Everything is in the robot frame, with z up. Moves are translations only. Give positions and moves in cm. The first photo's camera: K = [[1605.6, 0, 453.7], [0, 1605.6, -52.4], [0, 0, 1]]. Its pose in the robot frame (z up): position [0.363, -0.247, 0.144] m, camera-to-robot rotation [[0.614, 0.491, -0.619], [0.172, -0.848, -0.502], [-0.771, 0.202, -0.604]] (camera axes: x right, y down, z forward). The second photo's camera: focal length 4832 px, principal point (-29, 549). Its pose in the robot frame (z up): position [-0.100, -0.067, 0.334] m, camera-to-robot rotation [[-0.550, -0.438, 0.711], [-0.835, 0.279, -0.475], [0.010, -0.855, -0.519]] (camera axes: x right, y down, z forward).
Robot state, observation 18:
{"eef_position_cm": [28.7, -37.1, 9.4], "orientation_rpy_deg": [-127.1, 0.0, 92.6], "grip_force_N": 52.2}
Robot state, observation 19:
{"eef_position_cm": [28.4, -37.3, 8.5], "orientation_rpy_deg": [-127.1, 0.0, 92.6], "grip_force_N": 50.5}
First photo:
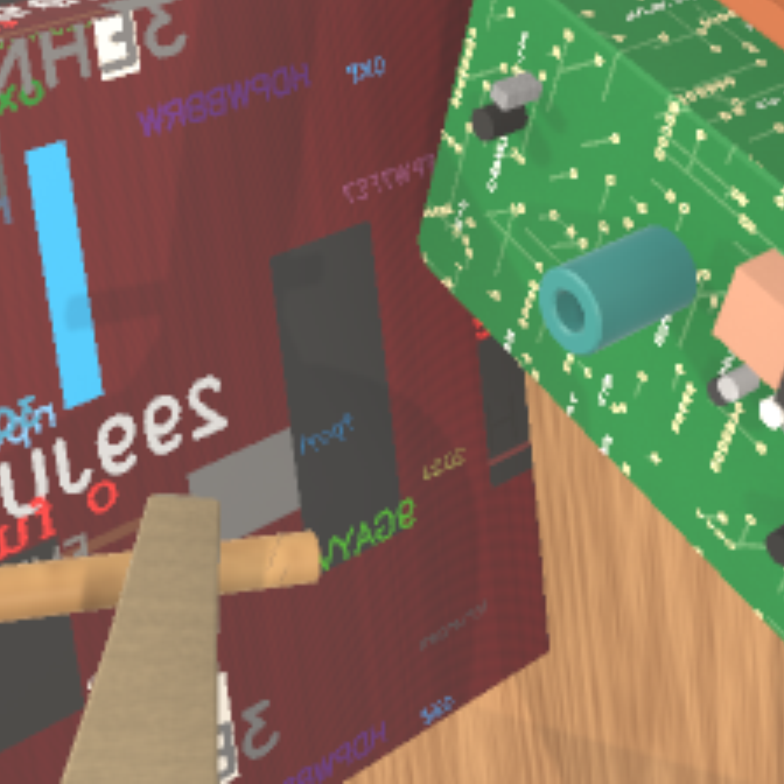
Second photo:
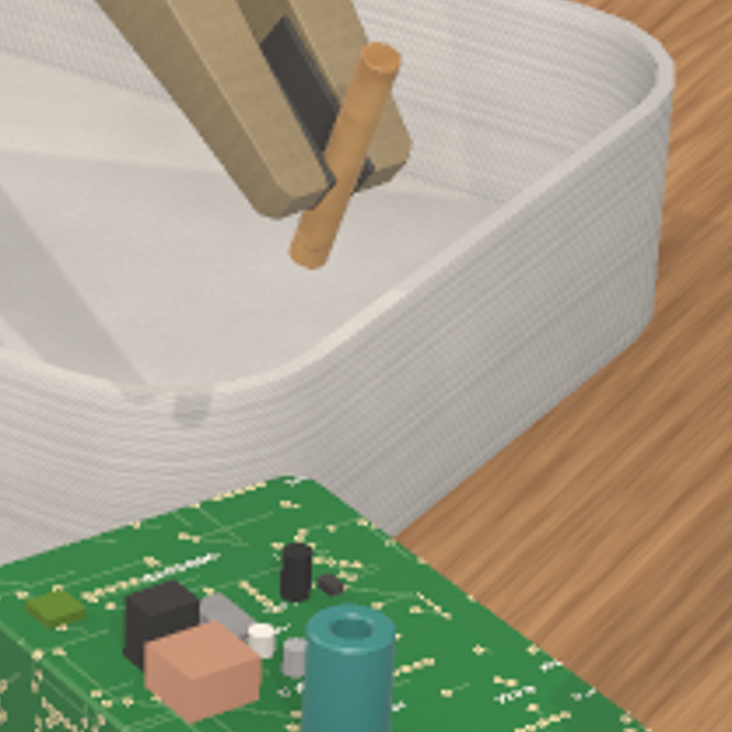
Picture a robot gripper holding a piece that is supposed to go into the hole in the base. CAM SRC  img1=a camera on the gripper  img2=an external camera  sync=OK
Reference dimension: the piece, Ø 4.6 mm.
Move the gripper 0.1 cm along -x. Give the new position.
[28.3, -37.3, 8.5]
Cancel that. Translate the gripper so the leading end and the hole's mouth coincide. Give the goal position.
[27.2, -37.3, 4.1]
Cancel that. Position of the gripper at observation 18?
[28.7, -37.1, 9.4]
